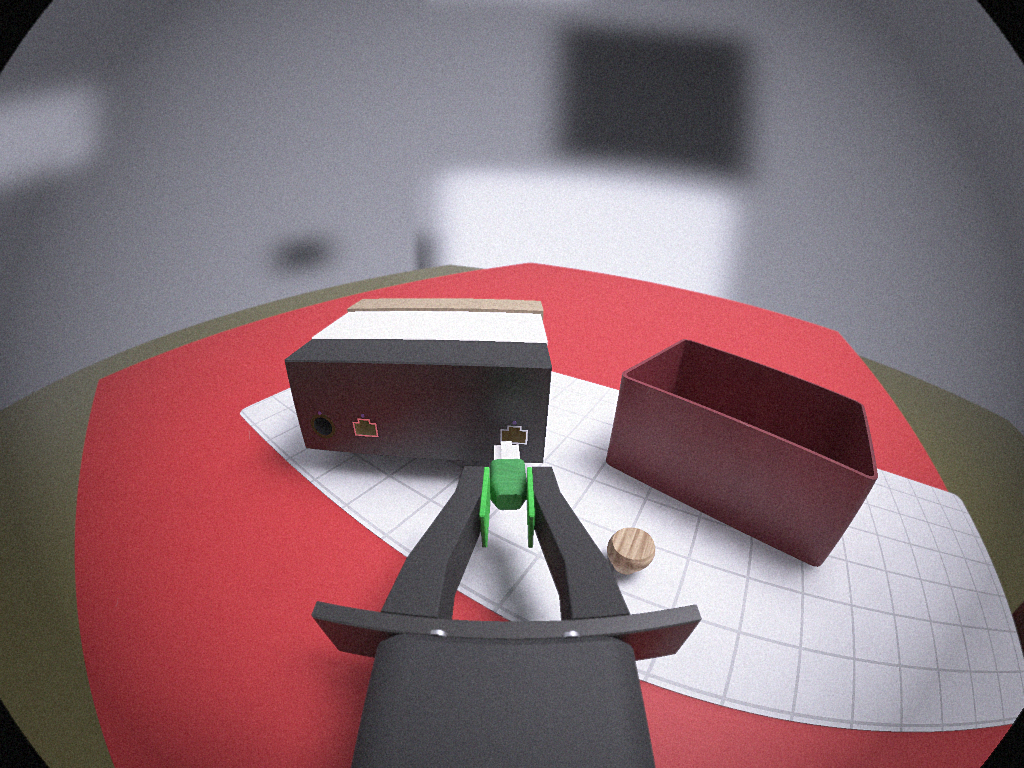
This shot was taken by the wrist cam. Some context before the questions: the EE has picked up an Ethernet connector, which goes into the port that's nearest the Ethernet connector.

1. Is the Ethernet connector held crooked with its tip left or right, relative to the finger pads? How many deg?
Left, 3 deg
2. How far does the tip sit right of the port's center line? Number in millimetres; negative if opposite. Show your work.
Tip at (506, 450), port at (513, 436)
Gap along the axis ≈ 11.8 mm
Pushed straight in, it lands at (506, 436)
Its miss has a component of 7.1 px left
Scale that way ≈ 1.97 px/mm
Offset = 7.1 / 1.97 = 3.6 mm
=> -3.6
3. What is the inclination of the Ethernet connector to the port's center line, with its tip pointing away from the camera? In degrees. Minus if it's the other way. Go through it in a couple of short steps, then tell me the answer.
If it were straight, the Ethernet connector would be seen about 36° from end-on
It's seen about 37° from end-on
Its rear end leans 37 - 36 = 1° farther from the camera, so its tip points closer to the camera
=> -1
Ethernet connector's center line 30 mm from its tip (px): (508, 492)
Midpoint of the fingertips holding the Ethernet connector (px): (508, 483)
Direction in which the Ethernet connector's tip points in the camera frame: [-0.05, -0.45, 0.89]
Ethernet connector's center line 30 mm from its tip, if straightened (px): (505, 492)
